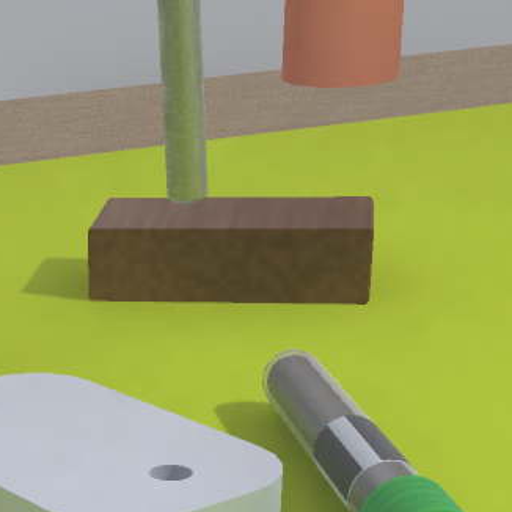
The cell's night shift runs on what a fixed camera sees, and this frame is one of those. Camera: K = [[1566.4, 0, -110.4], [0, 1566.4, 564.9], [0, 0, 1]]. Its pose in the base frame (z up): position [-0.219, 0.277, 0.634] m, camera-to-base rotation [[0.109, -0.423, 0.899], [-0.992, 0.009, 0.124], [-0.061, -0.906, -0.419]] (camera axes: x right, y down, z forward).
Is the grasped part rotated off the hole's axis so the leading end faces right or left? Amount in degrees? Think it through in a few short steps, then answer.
Leading end at (187, 198)
20 mm back along its center line: (180, 39)
If it were straight, that would be at (190, 36)
The difference has a component of 10.3 px left
At about 8.24 px/mm, that's 10.3 / 8.24 = 1.2 mm
Its rear end leans asin(1.2 / 20) = 3° that way, so its leading end points right
Answer: right, 3 deg

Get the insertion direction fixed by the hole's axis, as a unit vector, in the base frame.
[0.00, 0.00, -1.00]

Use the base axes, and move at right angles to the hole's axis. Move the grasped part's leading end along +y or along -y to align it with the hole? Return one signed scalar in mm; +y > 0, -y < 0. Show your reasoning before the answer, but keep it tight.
Move right ≈ -1.7 mm, along [-0.06, -1.00, 0.00]
Move farther from the camera ≈ 2.0 mm, along [1.00, -0.06, 0.00]
y: -1.7 × -1.0 + 2.0 × -0.06 = 1.6 mm
Answer: +1.6

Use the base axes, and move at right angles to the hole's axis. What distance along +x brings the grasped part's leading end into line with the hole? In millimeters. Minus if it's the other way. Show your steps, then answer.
Move right ≈ -1.7 mm, along [-0.06, -1.00, 0.00]
Move farther from the camera ≈ 2.0 mm, along [1.00, -0.06, 0.00]
x: -1.7 × -0.06 + 2.0 × 1.0 = 2.1 mm
Answer: +2.1

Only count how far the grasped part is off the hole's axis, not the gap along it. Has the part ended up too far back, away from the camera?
No

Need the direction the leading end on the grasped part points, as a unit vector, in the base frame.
[0.08, -0.07, -0.99]

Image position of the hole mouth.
(170, 472)

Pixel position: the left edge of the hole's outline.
(148, 472)

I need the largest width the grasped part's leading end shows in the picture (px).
33 px

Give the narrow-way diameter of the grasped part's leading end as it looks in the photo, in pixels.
9 px

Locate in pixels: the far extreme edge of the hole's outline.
(170, 464)

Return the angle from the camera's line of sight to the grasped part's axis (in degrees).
73 deg

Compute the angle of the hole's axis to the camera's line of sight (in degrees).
68 deg

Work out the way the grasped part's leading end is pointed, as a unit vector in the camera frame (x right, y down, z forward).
[0.14, 0.87, 0.48]

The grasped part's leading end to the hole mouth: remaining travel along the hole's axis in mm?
38.9 mm

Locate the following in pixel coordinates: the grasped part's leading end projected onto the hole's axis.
(174, 195)

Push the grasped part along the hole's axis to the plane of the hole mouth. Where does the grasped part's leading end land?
(182, 478)
